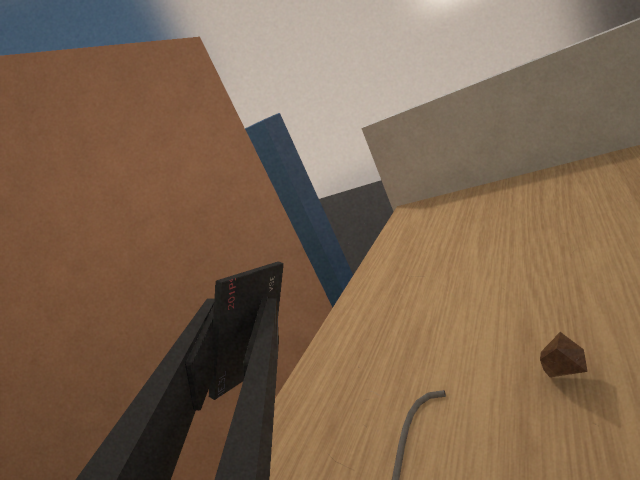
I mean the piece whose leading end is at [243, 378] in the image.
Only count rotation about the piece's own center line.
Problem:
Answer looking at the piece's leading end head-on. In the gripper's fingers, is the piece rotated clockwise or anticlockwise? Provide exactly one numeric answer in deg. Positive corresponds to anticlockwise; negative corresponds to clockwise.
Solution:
31
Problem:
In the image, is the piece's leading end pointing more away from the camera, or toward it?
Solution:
away
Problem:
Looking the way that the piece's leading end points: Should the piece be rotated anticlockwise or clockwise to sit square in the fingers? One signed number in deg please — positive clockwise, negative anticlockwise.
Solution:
-31
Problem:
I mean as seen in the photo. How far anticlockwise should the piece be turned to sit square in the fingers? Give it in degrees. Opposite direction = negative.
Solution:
31
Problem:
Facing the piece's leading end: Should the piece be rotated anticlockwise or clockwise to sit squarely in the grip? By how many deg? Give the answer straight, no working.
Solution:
clockwise, 31 degrees
